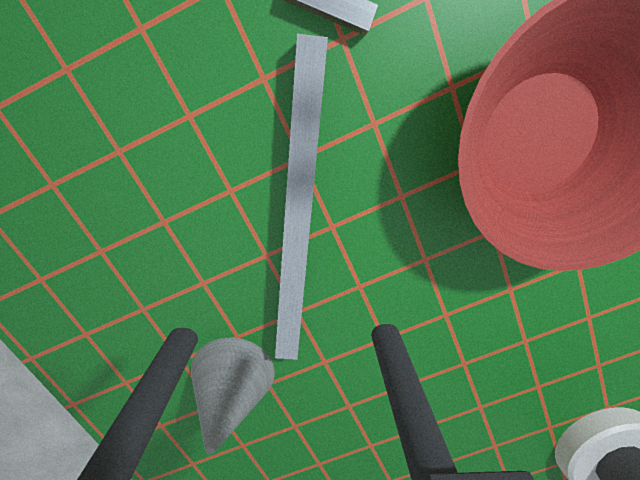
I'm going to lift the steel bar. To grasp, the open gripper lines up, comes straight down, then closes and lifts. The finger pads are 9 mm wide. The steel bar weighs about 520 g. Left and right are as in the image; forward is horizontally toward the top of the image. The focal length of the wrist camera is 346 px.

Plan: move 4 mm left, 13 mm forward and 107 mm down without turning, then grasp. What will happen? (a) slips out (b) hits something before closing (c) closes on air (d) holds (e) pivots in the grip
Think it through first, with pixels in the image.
Open fingertips: [239, 221] and [339, 220]
Their height above the table: 10 mm
Way in: clear.
The fingers overlap it by 9 mm from their tips.
Width at the pads: 16 mm
Once gripped, the pads press on it about 5° from head-on.
Weight: about 520 g
Center of mass: [297, 218], 1 mm horizontally from the middle of where it's gripped
The pads can hold that.
Answer: d
